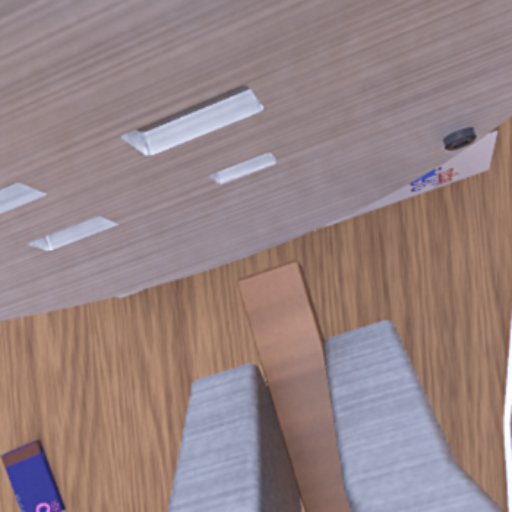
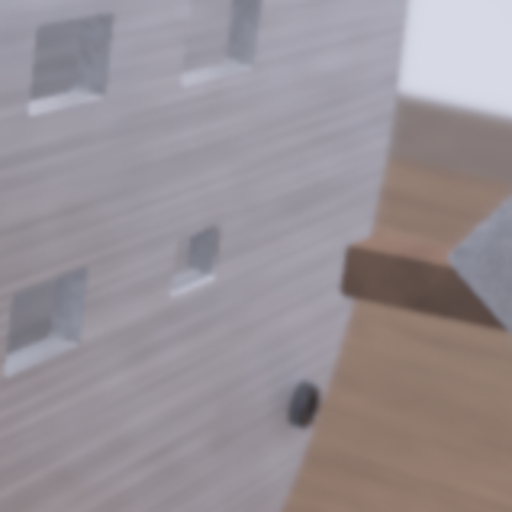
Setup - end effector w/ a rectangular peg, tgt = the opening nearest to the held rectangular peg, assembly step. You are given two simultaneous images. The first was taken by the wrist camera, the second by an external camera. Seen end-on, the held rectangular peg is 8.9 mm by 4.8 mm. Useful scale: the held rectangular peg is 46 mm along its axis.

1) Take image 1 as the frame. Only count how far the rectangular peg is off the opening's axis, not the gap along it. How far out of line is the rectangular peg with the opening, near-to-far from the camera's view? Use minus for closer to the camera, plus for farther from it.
-2.9 mm
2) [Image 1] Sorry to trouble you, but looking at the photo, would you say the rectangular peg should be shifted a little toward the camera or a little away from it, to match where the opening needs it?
away
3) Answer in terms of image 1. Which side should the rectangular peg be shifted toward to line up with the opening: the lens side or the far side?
the far side
